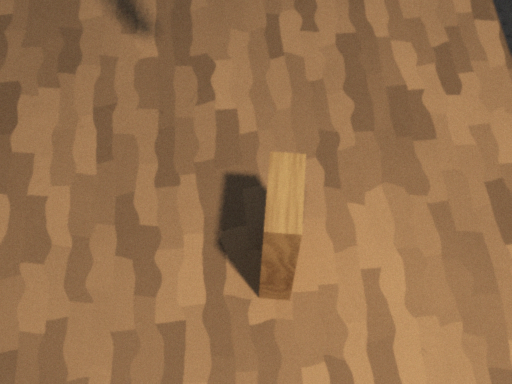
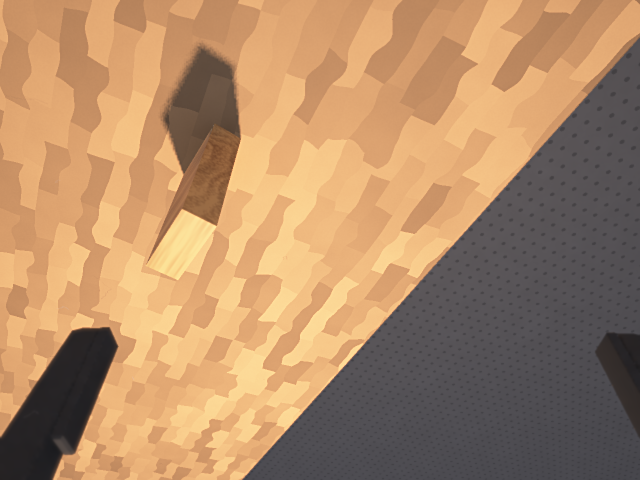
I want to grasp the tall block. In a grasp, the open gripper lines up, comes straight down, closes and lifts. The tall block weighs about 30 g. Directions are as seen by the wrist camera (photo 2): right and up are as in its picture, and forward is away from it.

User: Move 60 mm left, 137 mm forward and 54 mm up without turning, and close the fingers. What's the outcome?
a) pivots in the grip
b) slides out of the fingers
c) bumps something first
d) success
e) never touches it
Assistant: d
